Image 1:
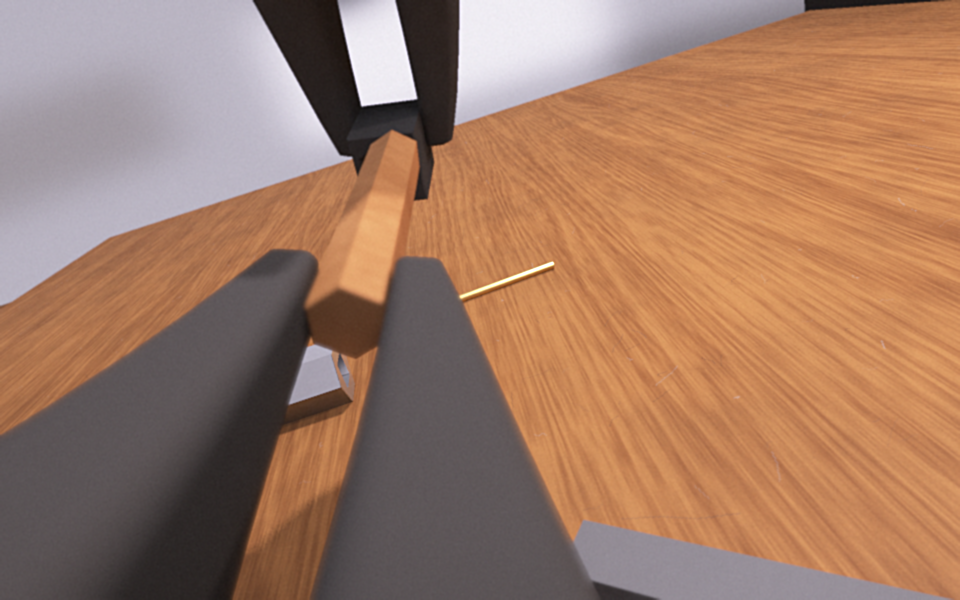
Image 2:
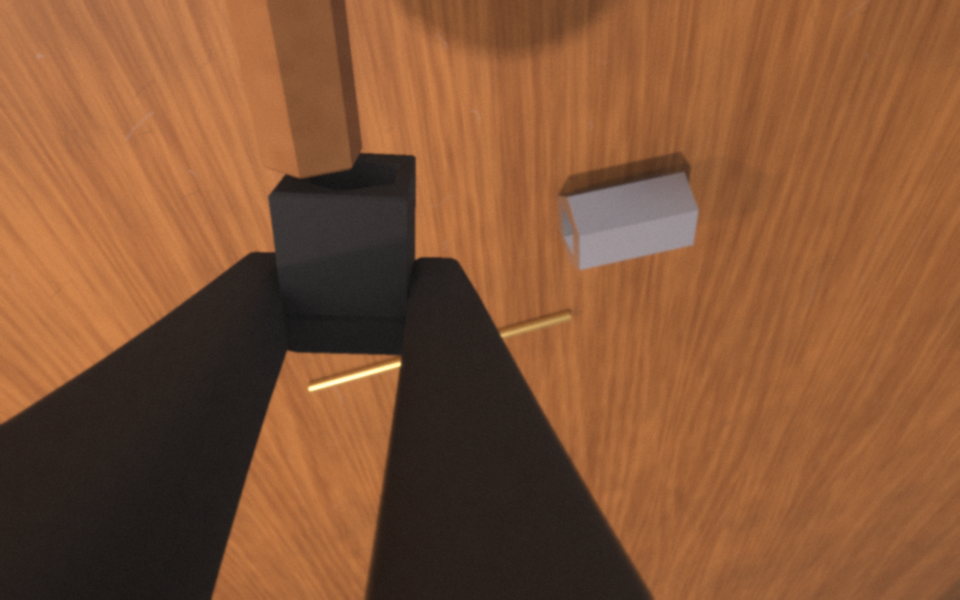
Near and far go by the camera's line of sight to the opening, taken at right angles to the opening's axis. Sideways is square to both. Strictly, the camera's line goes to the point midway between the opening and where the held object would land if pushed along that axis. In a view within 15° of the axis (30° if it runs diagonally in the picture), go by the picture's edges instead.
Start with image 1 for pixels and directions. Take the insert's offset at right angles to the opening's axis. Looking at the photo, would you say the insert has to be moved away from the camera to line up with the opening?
Yes
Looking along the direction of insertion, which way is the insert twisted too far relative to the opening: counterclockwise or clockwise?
clockwise
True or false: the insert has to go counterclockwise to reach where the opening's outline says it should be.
True.
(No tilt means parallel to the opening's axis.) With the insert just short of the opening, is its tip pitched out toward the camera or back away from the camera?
Back away from the camera
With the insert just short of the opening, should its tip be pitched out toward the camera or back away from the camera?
Out toward the camera
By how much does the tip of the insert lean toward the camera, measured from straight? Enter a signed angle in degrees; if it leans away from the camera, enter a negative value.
-6°
